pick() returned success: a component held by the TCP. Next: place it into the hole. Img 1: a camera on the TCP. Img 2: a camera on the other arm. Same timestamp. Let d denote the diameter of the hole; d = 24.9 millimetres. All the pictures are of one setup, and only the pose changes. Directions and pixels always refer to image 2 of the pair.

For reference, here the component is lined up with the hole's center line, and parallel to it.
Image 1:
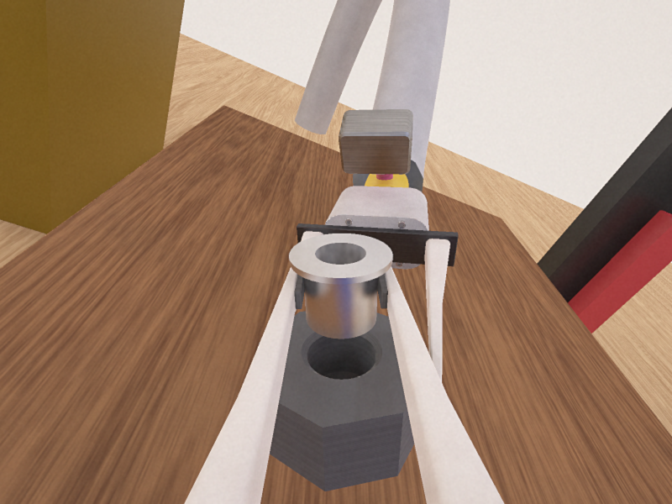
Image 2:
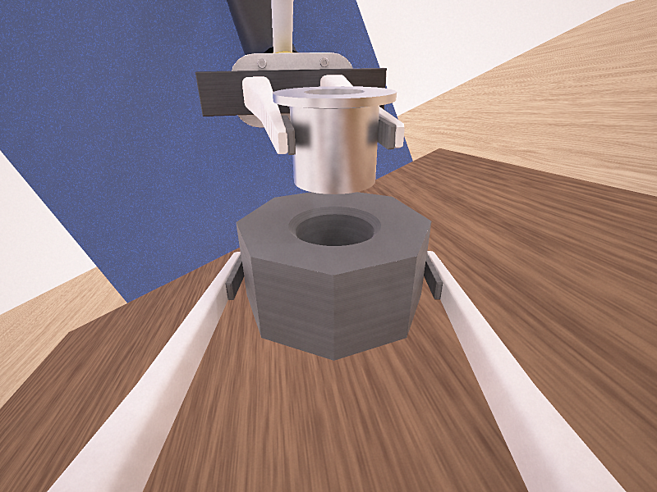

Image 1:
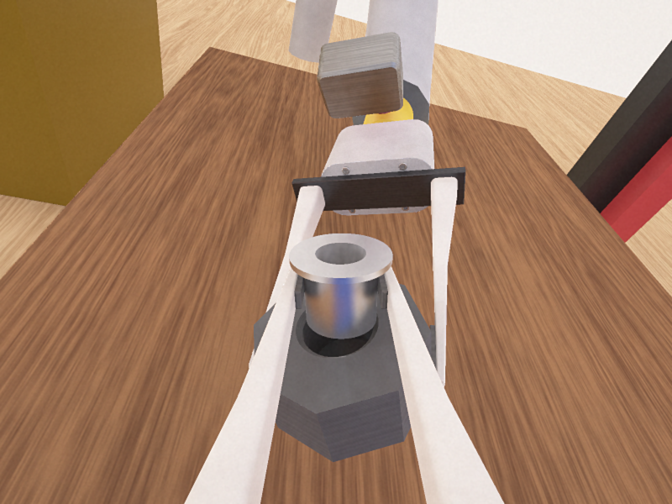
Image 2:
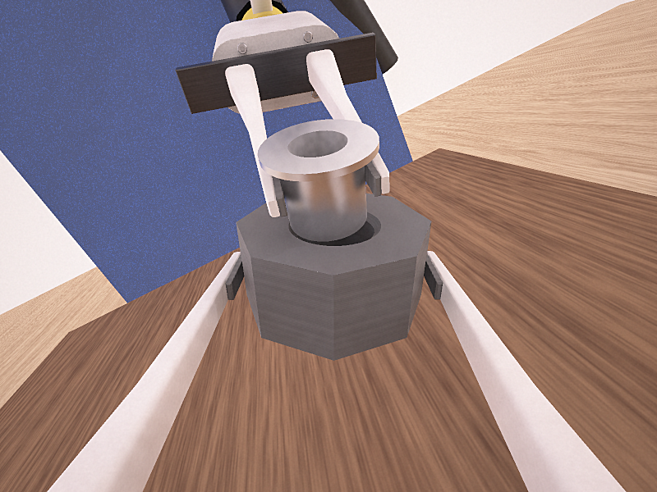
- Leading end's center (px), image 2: (328, 216)
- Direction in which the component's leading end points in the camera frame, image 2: [0.12, 0.75, 0.65]

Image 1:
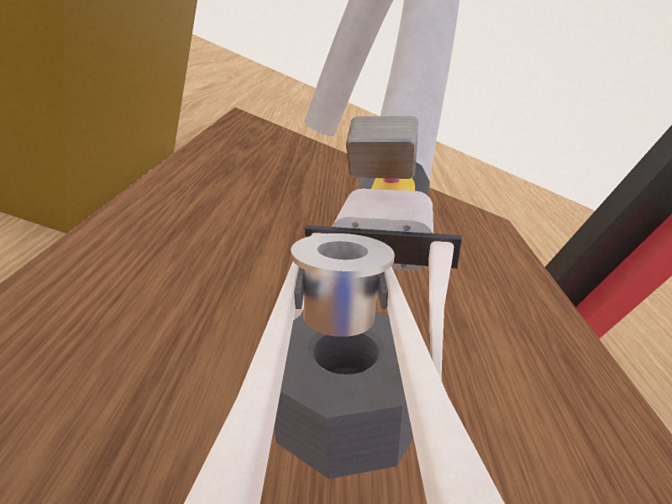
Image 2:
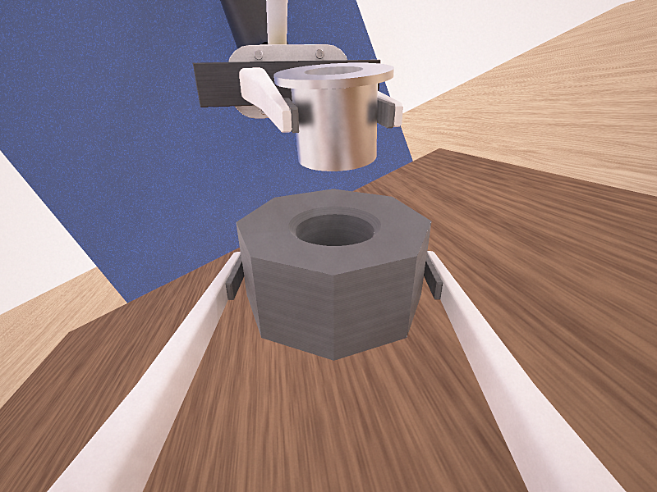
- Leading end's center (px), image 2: (337, 156)
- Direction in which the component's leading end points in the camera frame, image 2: [0.05, 0.84, 0.55]
